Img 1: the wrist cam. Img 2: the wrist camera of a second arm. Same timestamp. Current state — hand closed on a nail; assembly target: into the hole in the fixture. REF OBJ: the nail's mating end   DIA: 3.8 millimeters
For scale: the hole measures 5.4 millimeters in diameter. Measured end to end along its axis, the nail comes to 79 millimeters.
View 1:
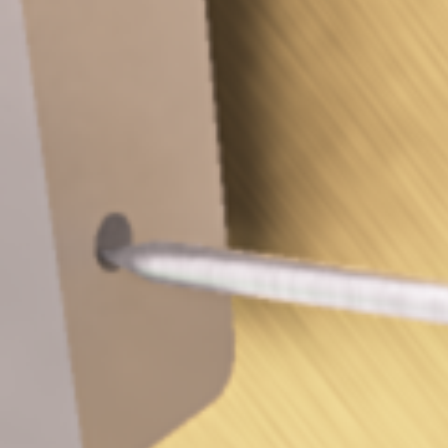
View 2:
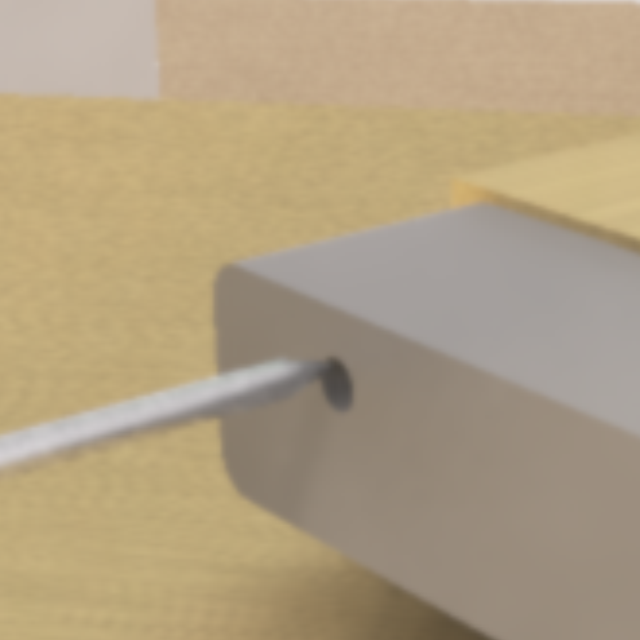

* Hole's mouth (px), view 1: (113, 242)
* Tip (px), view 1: (102, 253)
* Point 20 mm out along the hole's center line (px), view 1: (314, 270)
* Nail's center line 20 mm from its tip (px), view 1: (305, 282)
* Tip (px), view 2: (332, 365)
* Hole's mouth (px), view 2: (336, 384)
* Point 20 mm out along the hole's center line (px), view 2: (155, 437)
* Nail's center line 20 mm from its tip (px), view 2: (150, 416)
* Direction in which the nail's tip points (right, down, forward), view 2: [0.80, -0.21, 0.55]
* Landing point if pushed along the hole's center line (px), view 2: (333, 364)
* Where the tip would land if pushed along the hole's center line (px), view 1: (101, 253)
